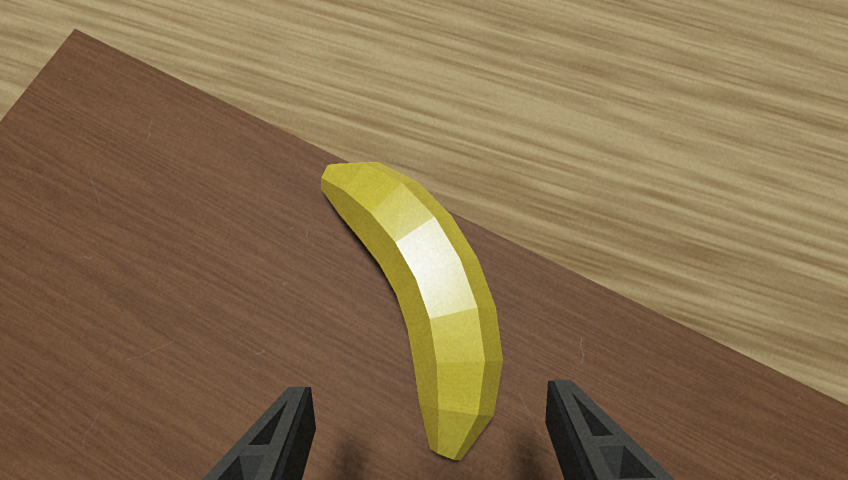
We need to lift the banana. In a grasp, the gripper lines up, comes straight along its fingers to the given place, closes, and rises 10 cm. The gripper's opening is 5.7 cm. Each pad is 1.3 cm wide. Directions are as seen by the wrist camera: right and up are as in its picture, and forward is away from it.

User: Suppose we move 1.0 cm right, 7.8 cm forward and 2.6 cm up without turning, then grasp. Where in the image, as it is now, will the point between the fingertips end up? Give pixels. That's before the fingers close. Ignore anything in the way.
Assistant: (452, 277)

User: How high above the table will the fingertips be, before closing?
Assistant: 1.1 cm

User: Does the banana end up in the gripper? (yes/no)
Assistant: yes
